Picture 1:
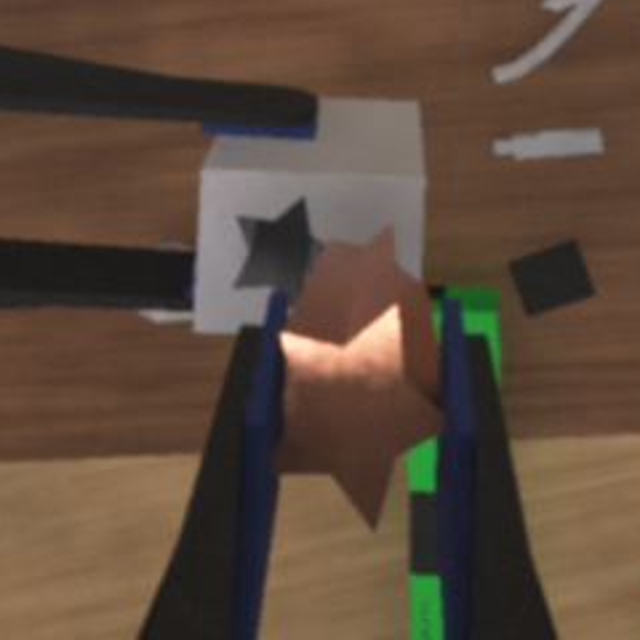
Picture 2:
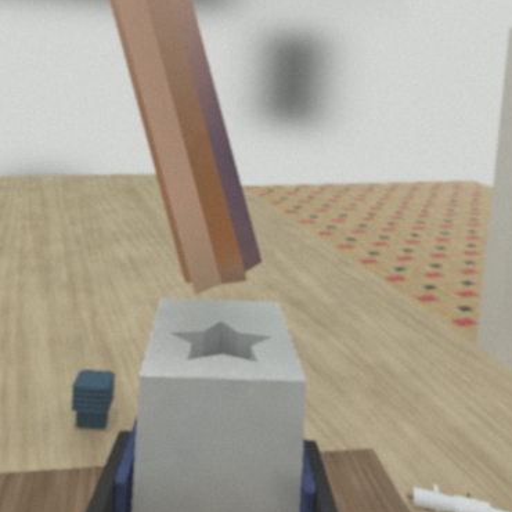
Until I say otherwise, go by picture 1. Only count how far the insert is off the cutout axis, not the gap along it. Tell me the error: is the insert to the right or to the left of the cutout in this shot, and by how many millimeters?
To the right, 17.7 millimeters

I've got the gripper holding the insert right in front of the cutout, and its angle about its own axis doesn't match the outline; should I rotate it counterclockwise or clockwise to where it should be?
Rotate it 3.8° counterclockwise.

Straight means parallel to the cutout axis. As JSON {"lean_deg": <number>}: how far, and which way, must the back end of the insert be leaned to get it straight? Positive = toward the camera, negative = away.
{"lean_deg": -18.0}

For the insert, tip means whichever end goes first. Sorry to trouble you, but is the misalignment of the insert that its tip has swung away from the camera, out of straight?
Yes
